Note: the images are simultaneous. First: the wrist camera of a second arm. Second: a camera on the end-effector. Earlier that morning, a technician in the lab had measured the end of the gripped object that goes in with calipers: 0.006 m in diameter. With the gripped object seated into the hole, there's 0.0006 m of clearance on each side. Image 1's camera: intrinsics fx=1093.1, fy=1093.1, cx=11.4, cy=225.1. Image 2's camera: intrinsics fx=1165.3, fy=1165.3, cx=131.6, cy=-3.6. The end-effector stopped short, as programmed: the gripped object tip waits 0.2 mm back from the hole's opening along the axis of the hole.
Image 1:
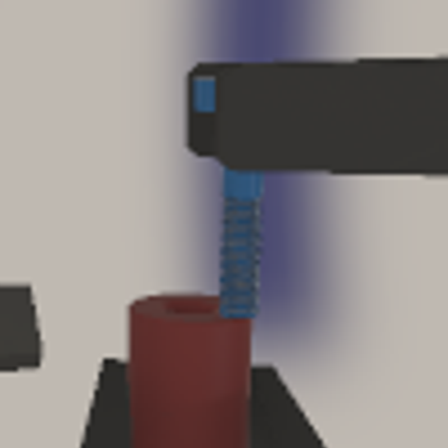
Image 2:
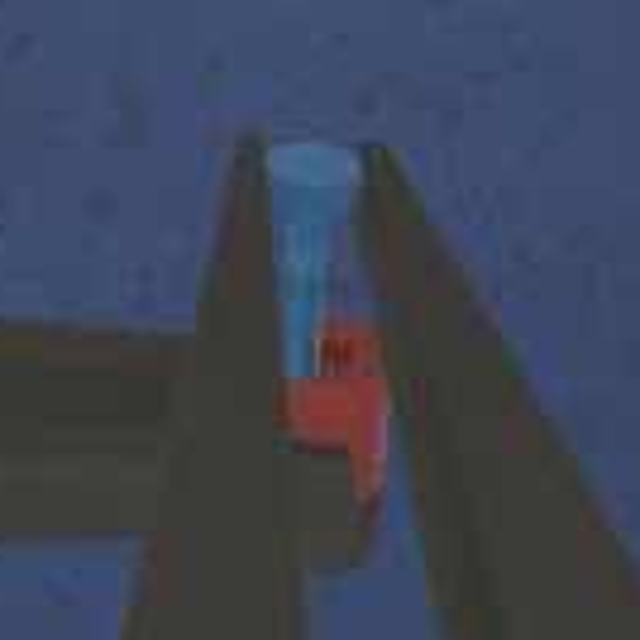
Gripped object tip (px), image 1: (238, 314)
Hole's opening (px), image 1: (189, 306)
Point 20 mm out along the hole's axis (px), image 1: (193, 175)
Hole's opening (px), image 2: (332, 348)
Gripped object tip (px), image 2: (297, 368)
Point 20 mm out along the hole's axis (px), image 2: (341, 234)
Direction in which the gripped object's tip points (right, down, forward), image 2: [-0.02, 0.95, 0.30]
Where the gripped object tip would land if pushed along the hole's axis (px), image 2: (297, 369)
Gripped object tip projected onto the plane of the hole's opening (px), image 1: (238, 315)

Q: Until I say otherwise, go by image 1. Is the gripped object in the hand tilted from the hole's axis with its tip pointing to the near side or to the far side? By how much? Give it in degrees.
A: 0 degrees

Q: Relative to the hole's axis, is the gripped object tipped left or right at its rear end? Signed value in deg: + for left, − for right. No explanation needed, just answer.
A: 0

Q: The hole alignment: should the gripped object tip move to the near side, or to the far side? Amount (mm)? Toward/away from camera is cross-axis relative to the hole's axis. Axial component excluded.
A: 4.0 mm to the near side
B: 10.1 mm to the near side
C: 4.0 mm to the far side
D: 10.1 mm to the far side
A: C

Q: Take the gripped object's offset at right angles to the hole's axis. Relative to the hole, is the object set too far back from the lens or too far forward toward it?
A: Too far forward toward the lens, 4.0 mm.

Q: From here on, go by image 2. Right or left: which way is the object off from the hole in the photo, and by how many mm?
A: Left, 5.0 mm

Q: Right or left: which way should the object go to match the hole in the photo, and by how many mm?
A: Right, 5.0 mm
